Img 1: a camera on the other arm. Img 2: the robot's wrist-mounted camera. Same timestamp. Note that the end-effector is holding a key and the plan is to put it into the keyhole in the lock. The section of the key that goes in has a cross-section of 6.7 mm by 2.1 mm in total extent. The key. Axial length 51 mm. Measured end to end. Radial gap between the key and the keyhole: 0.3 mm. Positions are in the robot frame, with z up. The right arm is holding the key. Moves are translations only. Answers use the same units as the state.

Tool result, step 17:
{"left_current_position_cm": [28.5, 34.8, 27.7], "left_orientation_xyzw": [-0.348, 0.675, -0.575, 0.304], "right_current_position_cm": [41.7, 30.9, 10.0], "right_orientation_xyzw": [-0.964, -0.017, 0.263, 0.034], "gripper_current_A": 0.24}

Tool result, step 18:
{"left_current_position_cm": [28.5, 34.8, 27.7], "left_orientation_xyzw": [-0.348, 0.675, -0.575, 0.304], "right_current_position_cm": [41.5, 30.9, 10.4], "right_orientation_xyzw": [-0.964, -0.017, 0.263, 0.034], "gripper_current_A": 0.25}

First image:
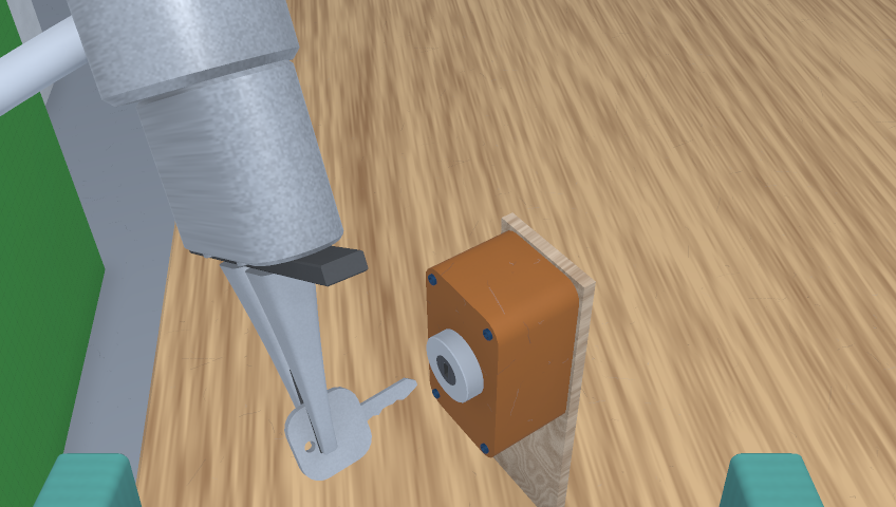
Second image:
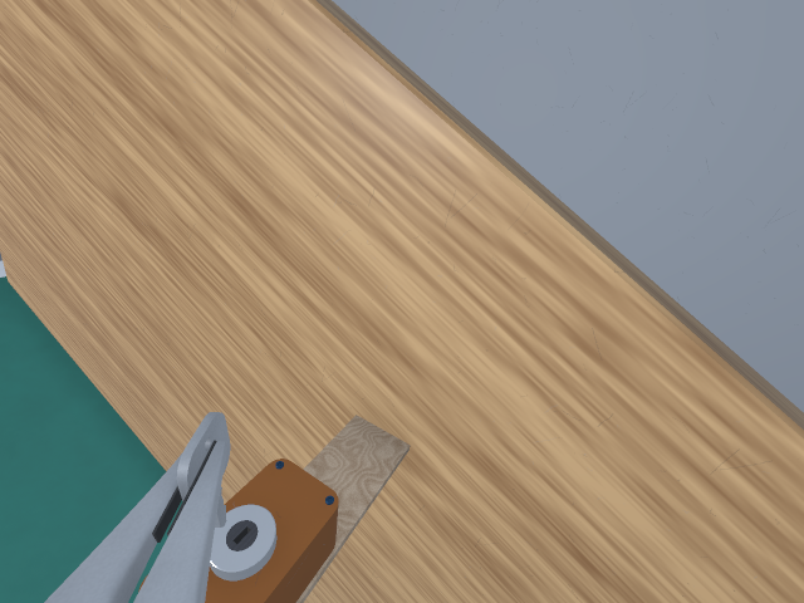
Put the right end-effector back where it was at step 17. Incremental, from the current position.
[0.2, 0.0, -0.4]
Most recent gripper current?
0.25 A
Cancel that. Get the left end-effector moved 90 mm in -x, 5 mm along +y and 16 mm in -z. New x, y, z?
[19.5, 35.3, 26.1]
